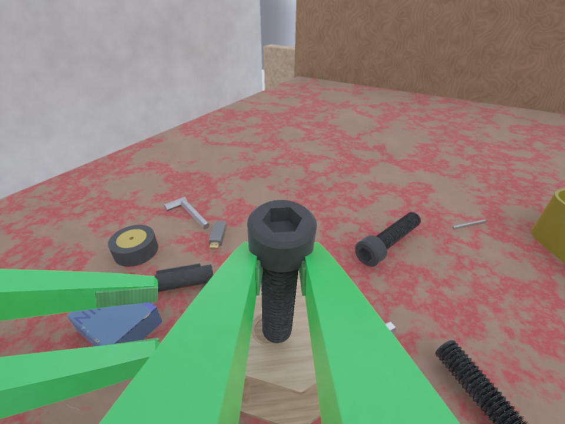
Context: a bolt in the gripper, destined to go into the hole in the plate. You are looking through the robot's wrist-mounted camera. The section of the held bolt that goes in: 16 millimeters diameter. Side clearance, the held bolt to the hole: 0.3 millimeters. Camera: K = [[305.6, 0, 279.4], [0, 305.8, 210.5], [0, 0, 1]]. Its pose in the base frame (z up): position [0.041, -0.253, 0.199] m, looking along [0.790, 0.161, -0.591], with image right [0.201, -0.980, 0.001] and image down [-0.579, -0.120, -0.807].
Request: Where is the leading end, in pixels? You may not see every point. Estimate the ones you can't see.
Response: [277, 329]
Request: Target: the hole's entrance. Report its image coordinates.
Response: [269, 327]
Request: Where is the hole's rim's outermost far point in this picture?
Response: [269, 314]
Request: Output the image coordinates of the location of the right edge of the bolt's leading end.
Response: [290, 329]
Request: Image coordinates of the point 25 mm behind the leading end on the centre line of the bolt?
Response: [278, 303]
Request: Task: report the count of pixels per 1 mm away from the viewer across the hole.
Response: 1.6
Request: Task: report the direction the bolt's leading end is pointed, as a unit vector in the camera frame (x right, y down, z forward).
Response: [-0.03, 0.75, 0.66]
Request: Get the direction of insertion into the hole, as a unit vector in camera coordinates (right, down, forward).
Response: [0.00, 0.81, 0.59]
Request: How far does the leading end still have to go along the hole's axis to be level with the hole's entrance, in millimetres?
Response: 6.0 mm
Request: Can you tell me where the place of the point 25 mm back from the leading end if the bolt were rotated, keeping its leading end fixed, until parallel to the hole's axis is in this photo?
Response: [276, 298]
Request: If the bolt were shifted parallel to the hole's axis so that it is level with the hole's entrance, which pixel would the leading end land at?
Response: [277, 335]
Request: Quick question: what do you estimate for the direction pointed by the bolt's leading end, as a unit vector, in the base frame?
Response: [0.09, 0.05, -1.00]
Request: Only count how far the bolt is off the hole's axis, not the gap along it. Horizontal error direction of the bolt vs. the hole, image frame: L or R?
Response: R
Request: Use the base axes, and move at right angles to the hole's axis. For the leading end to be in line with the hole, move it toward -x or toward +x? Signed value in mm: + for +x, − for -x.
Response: 3.8
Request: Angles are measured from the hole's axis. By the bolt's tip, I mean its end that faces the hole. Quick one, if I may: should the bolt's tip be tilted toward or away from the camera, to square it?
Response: Toward
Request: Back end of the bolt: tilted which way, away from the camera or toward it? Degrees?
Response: Toward the camera, 5°
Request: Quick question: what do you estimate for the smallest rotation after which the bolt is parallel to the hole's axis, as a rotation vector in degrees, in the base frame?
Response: [-3, 5, 0]
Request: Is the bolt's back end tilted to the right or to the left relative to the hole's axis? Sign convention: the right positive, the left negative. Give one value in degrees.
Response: 1
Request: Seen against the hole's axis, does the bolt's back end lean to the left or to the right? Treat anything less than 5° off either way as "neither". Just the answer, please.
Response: neither
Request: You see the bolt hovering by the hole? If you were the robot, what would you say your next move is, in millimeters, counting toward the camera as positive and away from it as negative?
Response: -4.9 mm
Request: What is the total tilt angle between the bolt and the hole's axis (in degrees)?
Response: 6
